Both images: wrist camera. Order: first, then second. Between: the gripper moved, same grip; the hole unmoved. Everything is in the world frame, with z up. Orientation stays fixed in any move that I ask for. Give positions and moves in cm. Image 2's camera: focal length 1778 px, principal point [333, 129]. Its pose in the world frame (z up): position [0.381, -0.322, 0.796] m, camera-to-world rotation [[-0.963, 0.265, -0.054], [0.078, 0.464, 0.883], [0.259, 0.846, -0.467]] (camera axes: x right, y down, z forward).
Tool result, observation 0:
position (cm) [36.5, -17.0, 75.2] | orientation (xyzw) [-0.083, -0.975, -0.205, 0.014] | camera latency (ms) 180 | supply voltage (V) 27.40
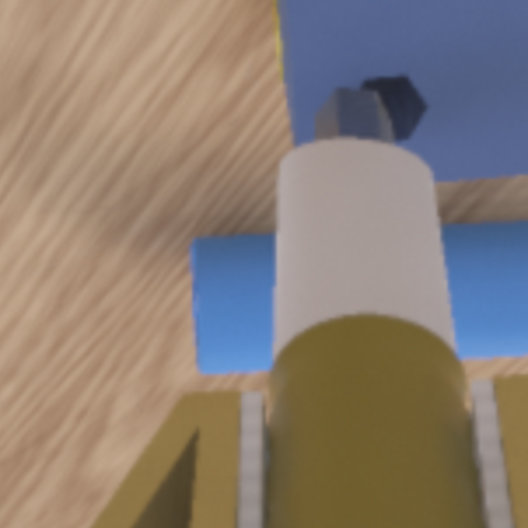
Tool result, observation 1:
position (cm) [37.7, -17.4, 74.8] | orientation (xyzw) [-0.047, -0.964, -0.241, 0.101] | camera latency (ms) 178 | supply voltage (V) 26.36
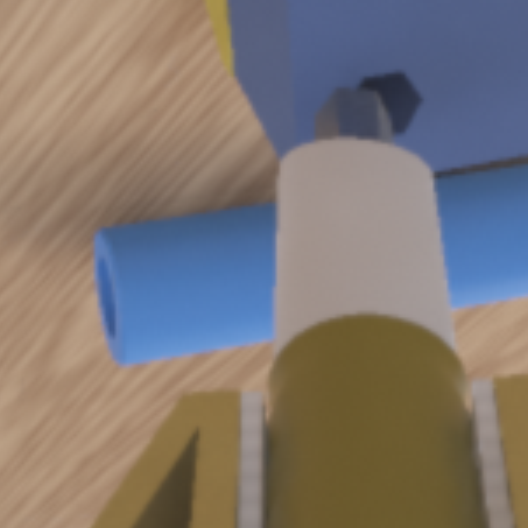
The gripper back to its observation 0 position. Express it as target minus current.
[-1.2, 0.4, 0.4]

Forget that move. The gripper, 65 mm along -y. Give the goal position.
[37.7, -23.9, 74.8]
